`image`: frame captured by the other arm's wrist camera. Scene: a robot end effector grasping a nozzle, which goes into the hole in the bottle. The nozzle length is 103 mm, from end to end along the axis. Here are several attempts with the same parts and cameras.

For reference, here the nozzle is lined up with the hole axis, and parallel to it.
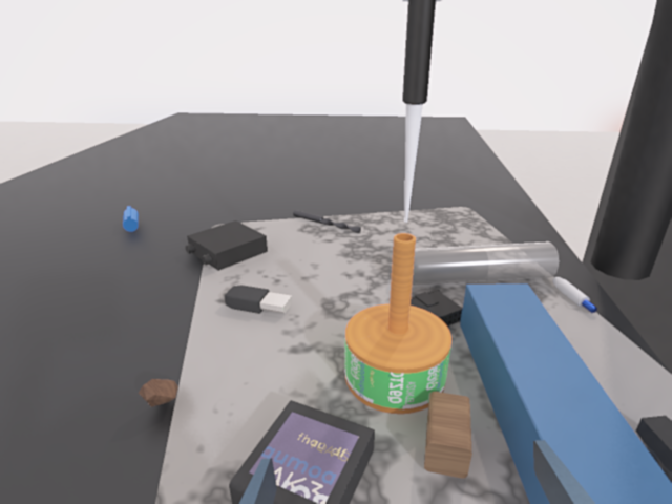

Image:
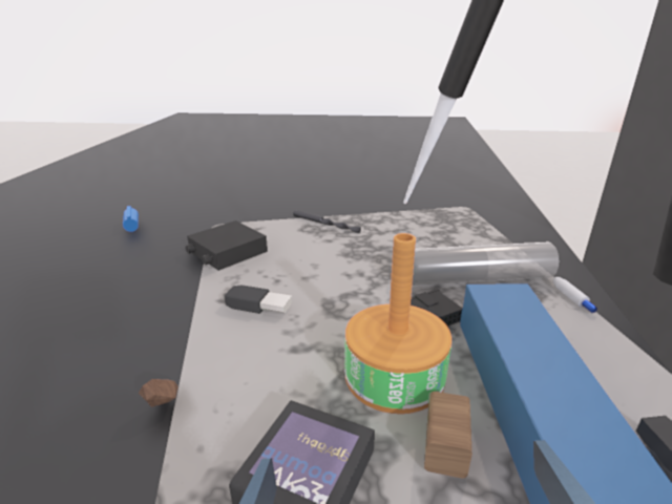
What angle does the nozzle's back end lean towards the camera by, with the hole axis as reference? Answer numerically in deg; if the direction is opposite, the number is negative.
12
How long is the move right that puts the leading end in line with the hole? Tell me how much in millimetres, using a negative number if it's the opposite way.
1.1
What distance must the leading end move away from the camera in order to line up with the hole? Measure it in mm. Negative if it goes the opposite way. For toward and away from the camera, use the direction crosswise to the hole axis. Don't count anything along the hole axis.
-3.5
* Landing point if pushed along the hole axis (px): (402, 234)

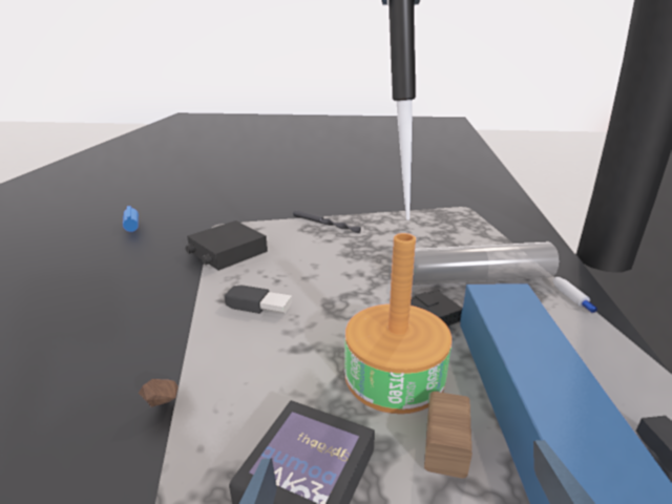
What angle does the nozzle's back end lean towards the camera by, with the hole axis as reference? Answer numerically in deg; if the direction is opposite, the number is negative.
-8
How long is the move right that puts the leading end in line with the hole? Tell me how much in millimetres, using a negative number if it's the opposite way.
-0.8
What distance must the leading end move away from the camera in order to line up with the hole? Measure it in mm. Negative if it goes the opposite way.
-1.4
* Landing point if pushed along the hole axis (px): (406, 236)
